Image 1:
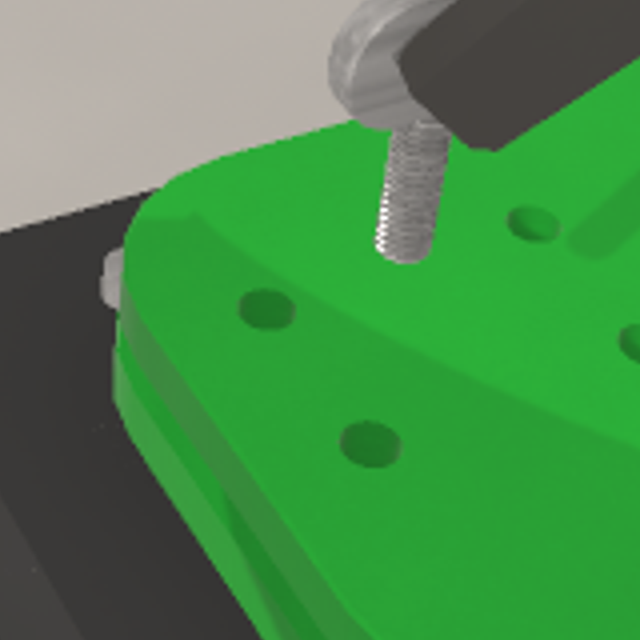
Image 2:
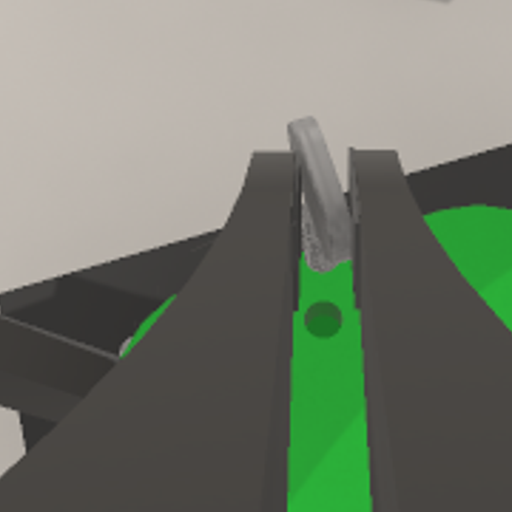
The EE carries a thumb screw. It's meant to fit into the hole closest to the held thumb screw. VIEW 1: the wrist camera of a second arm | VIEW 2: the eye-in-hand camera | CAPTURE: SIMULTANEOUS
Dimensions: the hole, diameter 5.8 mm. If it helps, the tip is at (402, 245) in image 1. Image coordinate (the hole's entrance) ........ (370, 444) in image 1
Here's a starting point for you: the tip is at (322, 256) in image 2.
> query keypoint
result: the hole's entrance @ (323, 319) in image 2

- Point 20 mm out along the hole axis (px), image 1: (400, 280)
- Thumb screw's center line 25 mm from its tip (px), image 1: (444, 3)
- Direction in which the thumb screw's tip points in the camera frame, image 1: [-0.10, 0.81, 0.57]
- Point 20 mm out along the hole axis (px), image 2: (322, 269)
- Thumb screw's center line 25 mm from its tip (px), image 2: (320, 174)
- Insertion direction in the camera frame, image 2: [0.00, 0.53, 0.85]
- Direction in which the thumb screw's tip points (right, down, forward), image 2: [0.00, 0.53, 0.84]
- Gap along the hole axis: 24.0 mm
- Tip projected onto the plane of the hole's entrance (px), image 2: (323, 317)
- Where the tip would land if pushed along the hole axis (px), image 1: (366, 444)
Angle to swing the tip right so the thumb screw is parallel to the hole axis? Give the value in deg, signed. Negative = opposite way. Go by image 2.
0.0
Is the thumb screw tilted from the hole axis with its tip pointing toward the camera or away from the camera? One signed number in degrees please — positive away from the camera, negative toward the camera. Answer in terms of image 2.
-0.2
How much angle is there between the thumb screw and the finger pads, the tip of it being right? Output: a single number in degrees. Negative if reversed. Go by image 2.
0.0
